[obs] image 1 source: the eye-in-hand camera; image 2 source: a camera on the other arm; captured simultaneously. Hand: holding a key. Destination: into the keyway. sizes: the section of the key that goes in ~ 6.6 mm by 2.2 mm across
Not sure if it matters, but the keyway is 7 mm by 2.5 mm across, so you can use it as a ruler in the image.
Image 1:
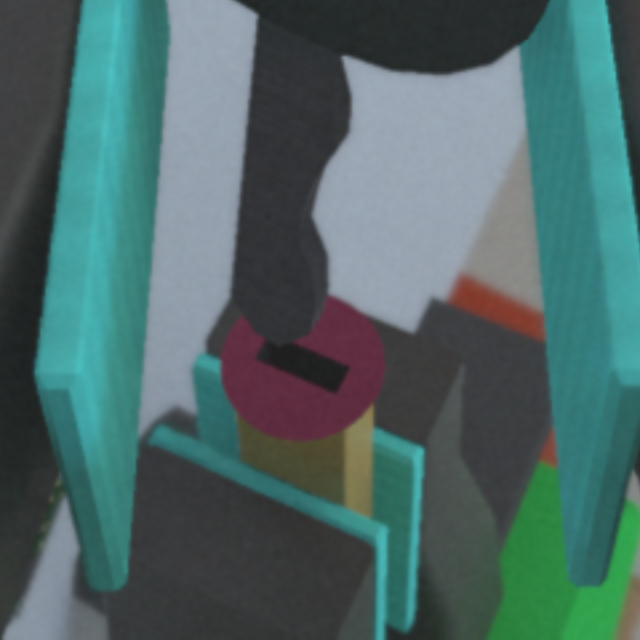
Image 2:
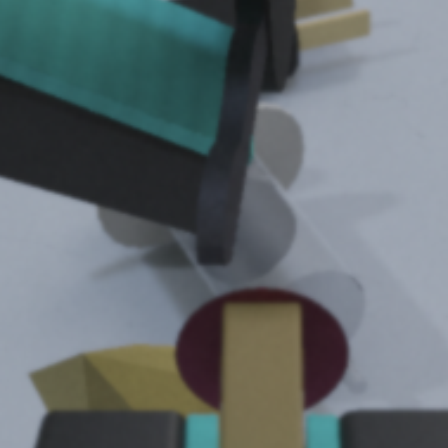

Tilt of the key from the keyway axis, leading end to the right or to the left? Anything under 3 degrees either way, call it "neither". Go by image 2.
Left
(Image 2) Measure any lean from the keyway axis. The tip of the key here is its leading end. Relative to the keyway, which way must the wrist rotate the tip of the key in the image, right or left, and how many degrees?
Right, 6 degrees
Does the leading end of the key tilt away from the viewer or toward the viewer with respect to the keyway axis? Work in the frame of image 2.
Away
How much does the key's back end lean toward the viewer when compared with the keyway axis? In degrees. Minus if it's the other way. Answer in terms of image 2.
4
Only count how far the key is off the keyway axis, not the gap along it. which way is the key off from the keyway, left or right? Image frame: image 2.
left
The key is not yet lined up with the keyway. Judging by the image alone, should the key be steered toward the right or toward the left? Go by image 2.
Toward the right
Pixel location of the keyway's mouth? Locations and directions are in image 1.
(302, 363)
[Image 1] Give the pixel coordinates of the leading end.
(275, 328)
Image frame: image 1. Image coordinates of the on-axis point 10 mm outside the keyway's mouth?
(299, 294)
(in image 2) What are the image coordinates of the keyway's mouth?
(262, 355)
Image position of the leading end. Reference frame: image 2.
(210, 256)
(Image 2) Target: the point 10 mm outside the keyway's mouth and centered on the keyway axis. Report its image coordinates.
(261, 268)
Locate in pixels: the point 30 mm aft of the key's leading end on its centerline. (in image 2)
(251, 31)
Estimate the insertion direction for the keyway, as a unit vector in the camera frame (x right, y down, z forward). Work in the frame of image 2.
[-0.01, 0.71, -0.71]
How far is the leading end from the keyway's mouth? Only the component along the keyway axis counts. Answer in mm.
11.5 mm
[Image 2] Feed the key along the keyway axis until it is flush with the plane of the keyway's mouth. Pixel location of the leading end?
(206, 355)
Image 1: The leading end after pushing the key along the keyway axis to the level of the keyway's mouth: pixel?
(279, 407)
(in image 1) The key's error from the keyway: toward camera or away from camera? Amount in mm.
Toward camera, 3.5 mm.
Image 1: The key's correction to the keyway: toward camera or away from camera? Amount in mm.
Away from camera, 3.5 mm.
